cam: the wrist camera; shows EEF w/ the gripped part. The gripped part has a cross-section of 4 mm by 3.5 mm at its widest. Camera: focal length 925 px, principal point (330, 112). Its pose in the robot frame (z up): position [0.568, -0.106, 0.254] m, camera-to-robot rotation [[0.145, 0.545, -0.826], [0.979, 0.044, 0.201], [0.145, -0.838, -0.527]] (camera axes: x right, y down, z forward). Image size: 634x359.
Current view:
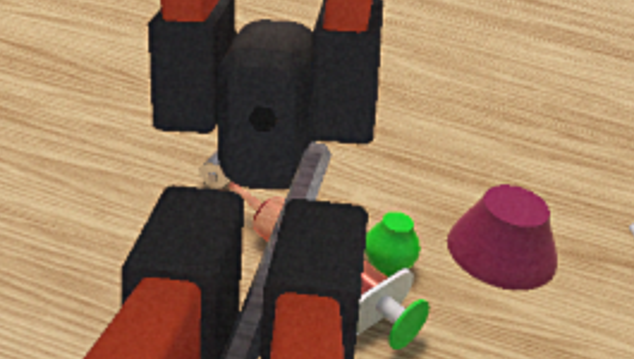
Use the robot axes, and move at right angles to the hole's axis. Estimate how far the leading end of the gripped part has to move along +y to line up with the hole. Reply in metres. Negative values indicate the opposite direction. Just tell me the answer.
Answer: -0.0088

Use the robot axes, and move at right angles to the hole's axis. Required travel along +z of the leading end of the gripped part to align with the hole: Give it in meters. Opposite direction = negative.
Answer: 0.0006

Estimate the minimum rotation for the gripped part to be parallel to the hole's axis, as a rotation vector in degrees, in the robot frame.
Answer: [-4, -11, 6]

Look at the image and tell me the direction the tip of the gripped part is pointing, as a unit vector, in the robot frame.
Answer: [-0.94, 0.35, 0.06]

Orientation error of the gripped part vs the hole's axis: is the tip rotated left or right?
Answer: Right

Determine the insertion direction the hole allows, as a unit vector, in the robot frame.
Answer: [-0.96, 0.25, -0.15]

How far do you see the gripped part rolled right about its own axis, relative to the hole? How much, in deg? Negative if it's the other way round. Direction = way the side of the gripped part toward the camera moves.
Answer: 2

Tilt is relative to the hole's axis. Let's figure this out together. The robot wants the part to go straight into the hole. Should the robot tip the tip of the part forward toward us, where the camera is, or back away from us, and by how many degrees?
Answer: Back away from us, 12 degrees.

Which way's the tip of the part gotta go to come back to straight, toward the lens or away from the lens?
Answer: Away
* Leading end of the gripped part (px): (318, 151)
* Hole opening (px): (263, 119)
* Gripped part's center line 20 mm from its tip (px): (283, 243)
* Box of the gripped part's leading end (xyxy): [306, 141, 331, 162]
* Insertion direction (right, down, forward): [0.08, -0.38, 0.92]
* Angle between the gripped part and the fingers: 13°
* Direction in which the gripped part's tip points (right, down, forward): [0.21, -0.54, 0.81]
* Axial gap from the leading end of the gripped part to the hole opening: 0.0061 m
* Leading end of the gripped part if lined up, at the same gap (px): (256, 136)
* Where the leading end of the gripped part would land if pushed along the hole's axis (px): (322, 134)
